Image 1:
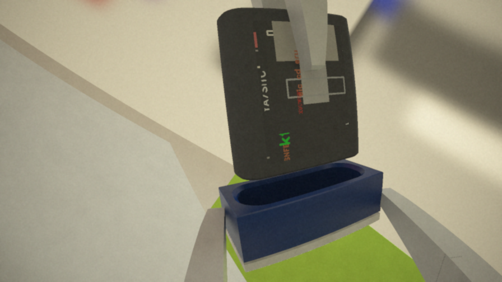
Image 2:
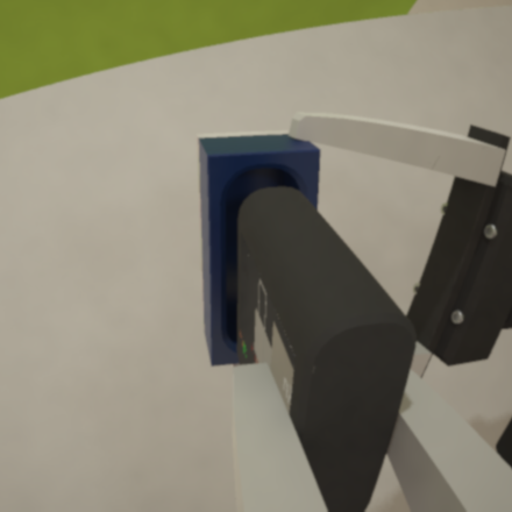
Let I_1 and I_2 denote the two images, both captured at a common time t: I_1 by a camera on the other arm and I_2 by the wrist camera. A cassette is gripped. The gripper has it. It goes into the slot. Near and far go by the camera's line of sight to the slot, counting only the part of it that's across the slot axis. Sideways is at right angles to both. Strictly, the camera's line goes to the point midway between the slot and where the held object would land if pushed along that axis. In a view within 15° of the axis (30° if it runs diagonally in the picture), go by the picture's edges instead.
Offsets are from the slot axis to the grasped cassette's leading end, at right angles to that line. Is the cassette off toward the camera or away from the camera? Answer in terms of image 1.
toward the camera
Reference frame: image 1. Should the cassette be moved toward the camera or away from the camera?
away from the camera
